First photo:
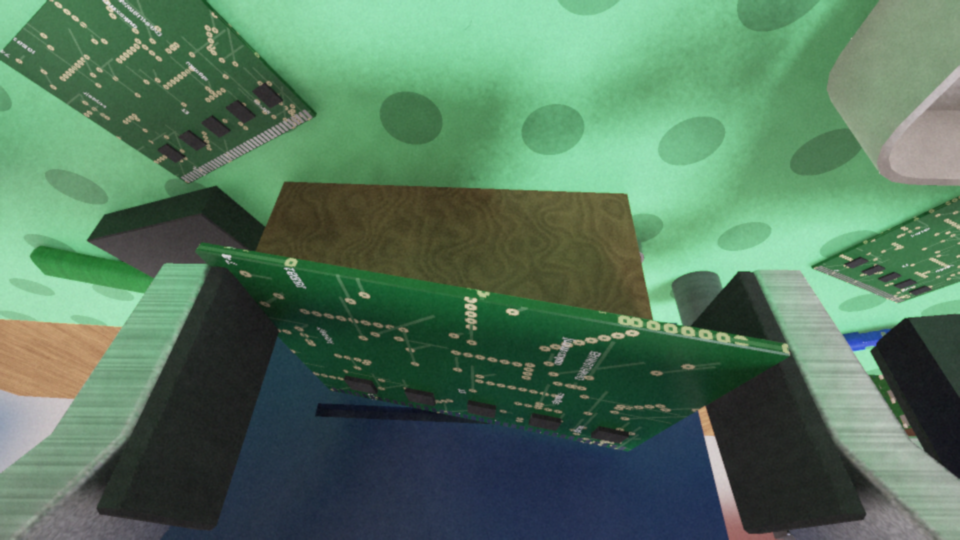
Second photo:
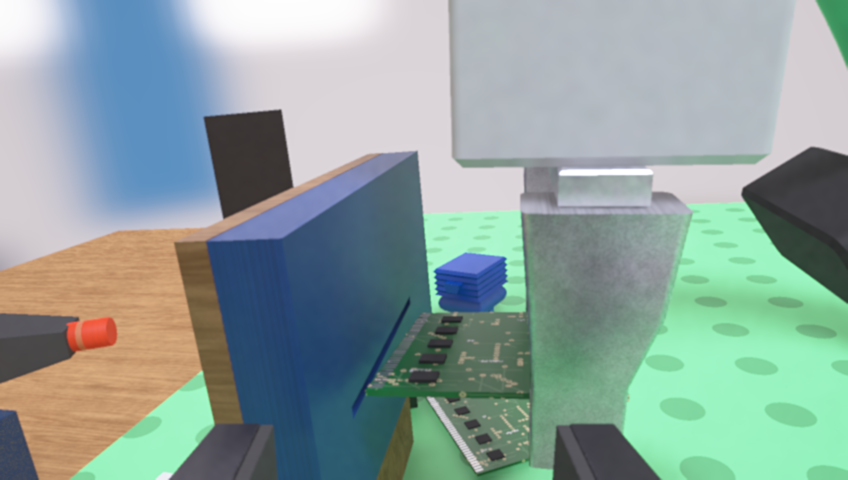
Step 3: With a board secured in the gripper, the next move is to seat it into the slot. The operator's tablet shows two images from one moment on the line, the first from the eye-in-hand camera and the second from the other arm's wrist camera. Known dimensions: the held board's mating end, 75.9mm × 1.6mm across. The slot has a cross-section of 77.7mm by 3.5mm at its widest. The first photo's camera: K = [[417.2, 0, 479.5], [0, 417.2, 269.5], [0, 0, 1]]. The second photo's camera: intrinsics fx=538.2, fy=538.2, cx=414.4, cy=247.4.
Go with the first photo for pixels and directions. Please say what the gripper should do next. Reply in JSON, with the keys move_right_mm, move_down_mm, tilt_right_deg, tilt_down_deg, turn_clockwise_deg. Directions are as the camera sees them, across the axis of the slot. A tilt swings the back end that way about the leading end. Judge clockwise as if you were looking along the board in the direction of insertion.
{"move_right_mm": -3.0, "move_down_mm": -1.4, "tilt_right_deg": 0, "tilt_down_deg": 0, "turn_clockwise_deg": -9}
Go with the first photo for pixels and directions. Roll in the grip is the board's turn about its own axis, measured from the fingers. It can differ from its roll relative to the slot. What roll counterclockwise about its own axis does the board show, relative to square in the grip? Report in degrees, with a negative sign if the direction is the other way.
-11
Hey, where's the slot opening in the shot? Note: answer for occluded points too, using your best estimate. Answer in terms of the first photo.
(463, 416)
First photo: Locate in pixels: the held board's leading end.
(474, 416)
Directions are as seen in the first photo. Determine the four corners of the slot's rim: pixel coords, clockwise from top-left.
(318, 403), (610, 415), (612, 429), (314, 416)
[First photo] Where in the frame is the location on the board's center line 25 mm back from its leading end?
(474, 386)
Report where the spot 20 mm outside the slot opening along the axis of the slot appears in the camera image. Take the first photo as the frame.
(460, 393)
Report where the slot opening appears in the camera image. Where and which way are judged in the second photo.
(387, 344)
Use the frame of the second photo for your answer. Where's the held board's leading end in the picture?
(399, 345)
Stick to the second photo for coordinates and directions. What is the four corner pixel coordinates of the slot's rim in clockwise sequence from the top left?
(409, 295), (410, 304), (353, 418), (351, 407)
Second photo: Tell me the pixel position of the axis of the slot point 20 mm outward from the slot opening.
(448, 344)
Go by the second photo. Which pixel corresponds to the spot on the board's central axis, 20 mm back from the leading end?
(461, 345)
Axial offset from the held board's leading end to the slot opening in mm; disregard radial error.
4.8 mm
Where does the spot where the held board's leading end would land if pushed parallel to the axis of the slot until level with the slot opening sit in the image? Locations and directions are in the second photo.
(384, 345)
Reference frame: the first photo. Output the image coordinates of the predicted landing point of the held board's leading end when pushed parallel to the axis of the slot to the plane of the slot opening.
(474, 421)
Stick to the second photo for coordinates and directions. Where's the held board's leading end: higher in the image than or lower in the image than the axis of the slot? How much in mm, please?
0.3 mm lower
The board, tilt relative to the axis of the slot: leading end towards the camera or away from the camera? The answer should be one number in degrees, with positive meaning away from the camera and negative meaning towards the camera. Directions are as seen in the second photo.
0
